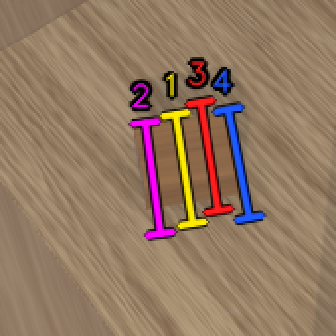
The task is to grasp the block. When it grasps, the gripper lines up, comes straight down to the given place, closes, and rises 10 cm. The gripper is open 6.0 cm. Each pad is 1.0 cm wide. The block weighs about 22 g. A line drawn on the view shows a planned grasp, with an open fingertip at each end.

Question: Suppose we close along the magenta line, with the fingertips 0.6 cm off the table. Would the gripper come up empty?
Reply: No
